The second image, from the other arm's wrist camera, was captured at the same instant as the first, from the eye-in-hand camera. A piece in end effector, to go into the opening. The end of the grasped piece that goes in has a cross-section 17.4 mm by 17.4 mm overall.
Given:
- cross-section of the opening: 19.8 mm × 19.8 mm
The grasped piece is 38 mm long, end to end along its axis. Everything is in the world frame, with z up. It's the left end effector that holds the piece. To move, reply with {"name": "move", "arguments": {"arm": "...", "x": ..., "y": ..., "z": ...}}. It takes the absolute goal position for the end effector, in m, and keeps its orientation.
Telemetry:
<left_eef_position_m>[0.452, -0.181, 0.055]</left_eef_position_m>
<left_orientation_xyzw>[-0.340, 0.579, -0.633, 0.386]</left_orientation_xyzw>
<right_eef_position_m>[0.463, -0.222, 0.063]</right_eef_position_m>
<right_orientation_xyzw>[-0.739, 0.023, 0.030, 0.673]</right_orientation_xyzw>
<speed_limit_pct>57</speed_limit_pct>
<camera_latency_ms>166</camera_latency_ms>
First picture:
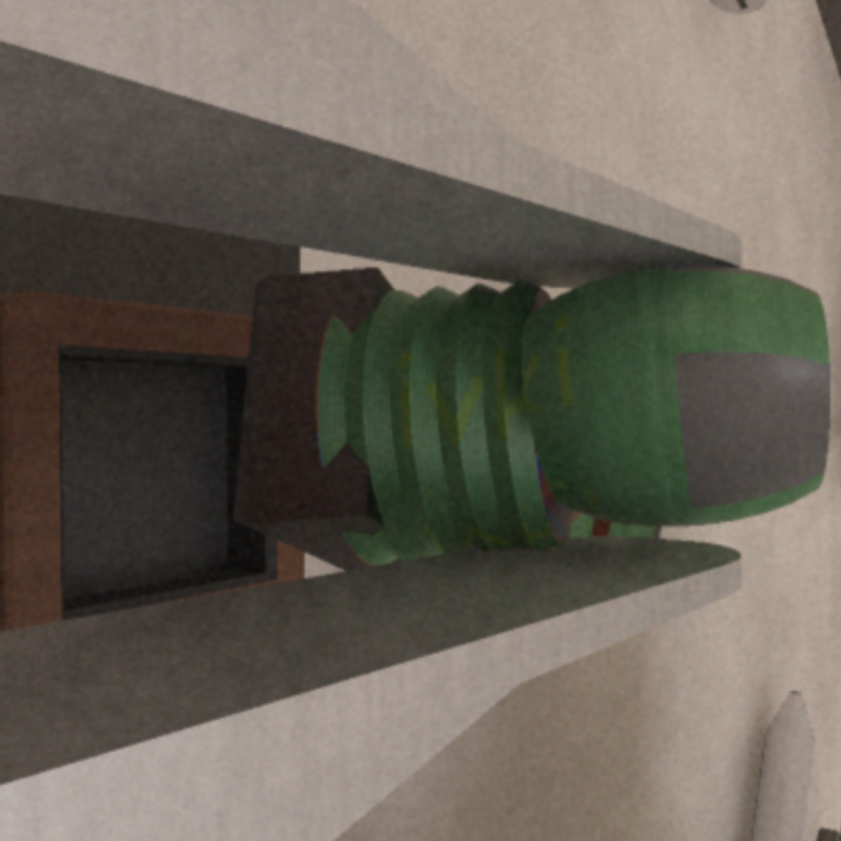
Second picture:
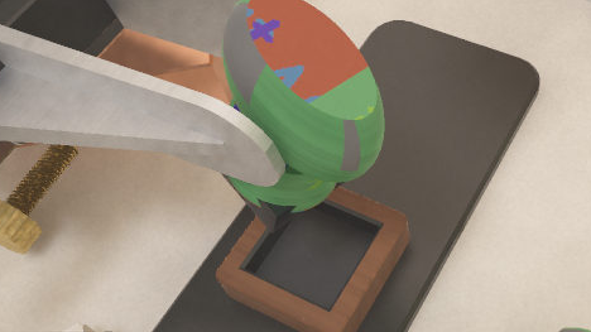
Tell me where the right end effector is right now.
[0.463, -0.222, 0.063]
